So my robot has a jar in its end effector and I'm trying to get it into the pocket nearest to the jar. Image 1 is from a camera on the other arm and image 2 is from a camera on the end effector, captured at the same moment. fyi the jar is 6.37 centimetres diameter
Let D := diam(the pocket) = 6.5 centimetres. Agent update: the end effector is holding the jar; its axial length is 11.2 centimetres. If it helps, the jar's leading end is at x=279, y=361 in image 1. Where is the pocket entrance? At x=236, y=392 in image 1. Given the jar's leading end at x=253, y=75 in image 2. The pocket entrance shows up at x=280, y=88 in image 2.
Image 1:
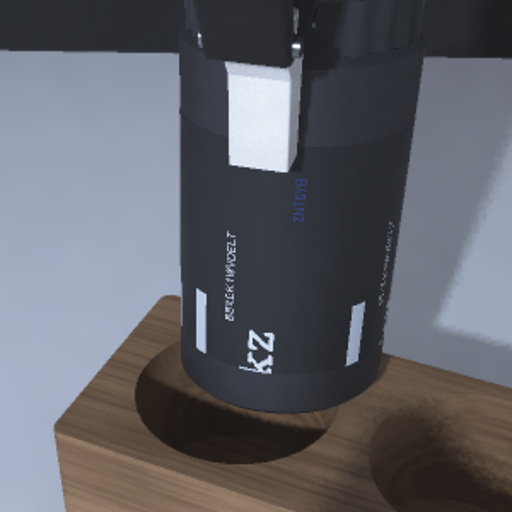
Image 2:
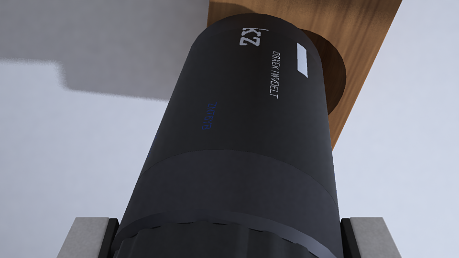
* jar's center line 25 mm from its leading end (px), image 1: x=284, y=291
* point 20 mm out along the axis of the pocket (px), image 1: x=238, y=342
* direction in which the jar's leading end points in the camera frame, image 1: [-0.01, 0.77, 0.64]
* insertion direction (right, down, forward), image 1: [0.00, 0.68, 0.73]
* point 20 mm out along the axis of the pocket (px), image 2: x=284, y=113
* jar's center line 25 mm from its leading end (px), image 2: x=248, y=108
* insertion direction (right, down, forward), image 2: [0.00, -0.66, 0.75]
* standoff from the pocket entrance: 4.1 mm
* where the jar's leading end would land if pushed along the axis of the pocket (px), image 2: x=252, y=70
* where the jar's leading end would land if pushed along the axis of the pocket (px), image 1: x=278, y=371
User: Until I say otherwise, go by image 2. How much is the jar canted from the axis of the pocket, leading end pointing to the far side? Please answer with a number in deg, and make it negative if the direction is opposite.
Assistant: 0
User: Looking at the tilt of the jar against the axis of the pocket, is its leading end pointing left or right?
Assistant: right
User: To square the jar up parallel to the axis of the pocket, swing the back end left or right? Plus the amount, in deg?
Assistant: right, 8°
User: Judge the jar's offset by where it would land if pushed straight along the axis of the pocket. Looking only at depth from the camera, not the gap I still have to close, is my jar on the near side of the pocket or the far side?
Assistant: It's on the near side.
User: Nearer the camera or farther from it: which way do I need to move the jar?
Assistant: Farther from it.
